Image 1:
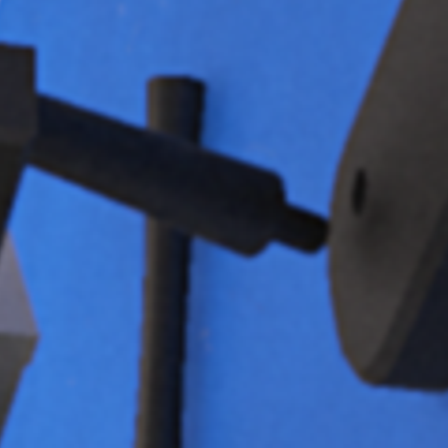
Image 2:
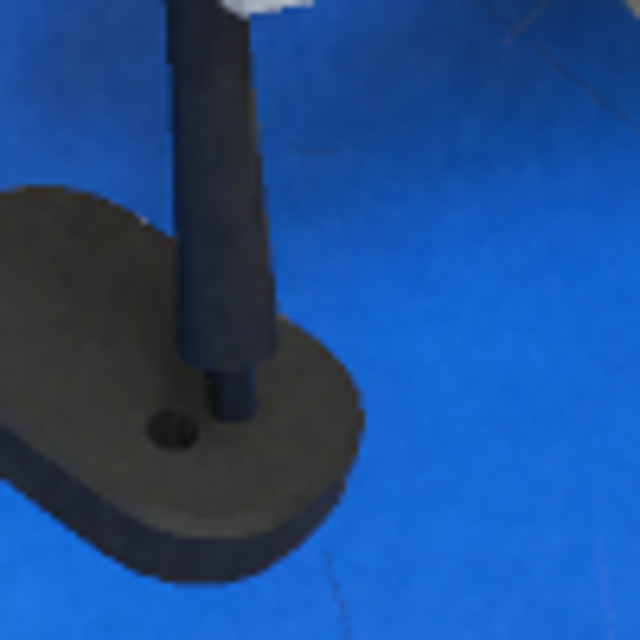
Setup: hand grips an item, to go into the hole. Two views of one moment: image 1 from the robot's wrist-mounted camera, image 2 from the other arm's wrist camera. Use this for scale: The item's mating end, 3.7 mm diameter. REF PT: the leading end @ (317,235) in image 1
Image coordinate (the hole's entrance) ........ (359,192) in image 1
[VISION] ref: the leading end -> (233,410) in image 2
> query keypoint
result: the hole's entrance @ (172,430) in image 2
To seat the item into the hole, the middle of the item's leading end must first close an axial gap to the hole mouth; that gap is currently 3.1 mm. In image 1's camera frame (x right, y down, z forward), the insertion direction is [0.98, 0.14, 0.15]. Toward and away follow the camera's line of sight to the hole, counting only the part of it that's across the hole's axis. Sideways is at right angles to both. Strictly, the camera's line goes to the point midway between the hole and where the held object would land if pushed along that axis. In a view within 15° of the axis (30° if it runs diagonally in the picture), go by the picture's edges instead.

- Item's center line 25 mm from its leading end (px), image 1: (70,142)
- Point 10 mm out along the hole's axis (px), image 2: (196,347)
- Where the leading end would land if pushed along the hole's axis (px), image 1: (352,240)

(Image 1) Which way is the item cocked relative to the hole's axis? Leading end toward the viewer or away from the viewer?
Away

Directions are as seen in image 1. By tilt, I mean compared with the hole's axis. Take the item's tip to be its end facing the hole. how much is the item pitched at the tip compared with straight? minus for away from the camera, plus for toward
-18°
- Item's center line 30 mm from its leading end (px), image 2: (210,65)

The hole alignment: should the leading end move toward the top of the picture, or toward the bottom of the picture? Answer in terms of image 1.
Up

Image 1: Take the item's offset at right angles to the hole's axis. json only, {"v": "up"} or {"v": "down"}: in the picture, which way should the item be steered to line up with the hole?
{"v": "up"}
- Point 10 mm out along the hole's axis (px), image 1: (245,178)

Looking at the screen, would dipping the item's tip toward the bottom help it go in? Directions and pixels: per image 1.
No

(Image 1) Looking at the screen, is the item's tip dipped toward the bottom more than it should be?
Yes
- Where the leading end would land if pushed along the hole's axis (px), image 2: (225,436)
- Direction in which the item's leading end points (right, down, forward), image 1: [0.83, 0.38, 0.40]
